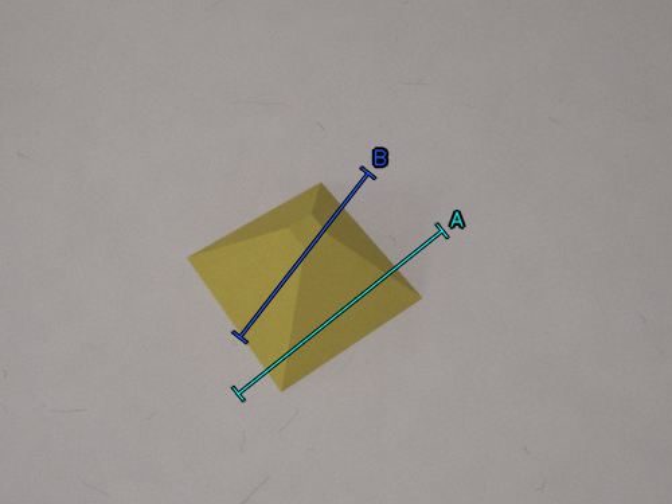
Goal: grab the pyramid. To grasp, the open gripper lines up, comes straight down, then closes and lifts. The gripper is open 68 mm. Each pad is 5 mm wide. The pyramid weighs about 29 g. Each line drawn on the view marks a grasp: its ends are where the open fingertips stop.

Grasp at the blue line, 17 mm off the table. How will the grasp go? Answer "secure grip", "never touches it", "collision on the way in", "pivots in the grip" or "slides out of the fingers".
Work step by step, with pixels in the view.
Open fingertips: (239, 337) and (368, 173)
Way in: clear.
The fingers overlap it by 11 mm from their tips.
They meet a corner or a slope.
That's too steep for friction to hold.
Answer: slides out of the fingers
